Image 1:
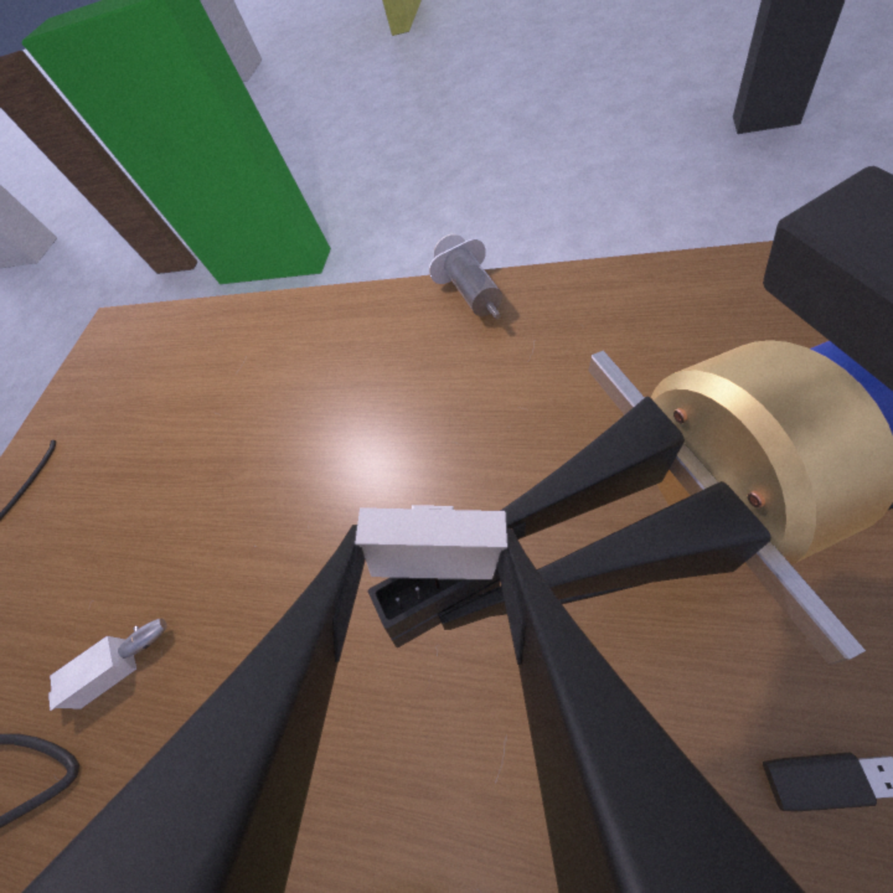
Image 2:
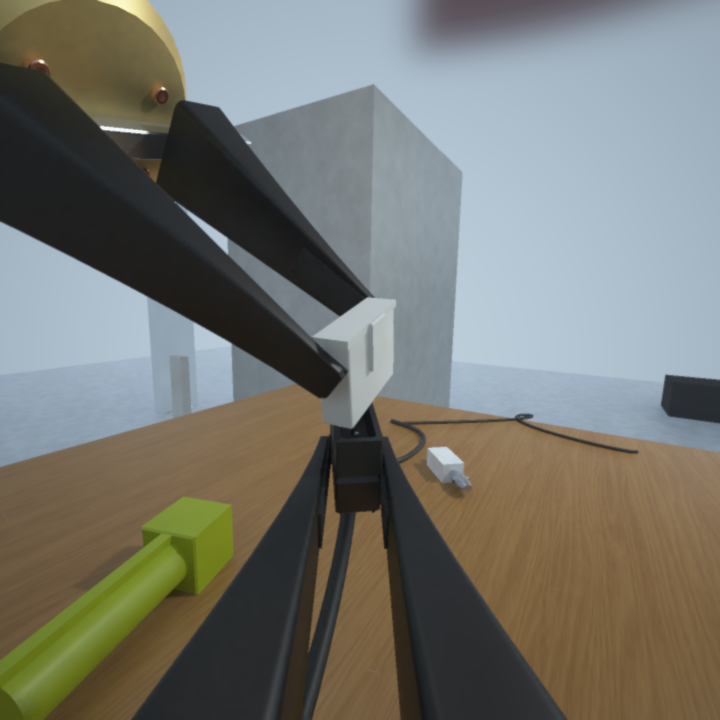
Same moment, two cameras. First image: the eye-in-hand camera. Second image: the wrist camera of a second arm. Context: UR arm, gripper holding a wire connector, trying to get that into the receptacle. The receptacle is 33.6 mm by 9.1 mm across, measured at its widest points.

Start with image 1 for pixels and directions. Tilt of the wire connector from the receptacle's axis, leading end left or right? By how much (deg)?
Left, 4°
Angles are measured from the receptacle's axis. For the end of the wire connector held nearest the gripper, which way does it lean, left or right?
right
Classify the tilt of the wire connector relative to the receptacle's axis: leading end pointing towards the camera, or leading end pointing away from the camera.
Away
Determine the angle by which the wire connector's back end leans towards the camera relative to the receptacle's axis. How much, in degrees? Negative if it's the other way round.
+2
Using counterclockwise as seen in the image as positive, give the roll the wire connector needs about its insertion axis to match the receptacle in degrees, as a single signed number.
29
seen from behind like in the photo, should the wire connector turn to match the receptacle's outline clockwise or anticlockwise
anticlockwise
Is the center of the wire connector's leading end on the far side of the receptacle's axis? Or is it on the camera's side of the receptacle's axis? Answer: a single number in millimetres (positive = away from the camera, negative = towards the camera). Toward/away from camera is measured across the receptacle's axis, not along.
+2.5
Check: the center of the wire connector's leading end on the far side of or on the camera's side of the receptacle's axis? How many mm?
Far side, 2.5 mm
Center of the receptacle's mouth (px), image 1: (435,576)
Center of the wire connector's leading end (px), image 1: (432,563)
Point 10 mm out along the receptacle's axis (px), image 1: (433,562)
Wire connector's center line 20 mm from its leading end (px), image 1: (431,533)
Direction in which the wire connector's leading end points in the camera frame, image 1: [-0.02, 0.56, 0.83]
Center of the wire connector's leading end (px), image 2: (361,395)
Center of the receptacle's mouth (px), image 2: (352,406)
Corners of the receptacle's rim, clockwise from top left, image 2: (334,382), (361,381), (376,437), (341,438)
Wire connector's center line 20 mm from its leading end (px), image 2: (359,329)
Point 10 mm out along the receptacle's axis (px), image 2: (353,374)
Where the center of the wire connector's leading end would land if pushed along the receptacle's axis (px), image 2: (361,406)
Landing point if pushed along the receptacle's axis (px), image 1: (433,568)
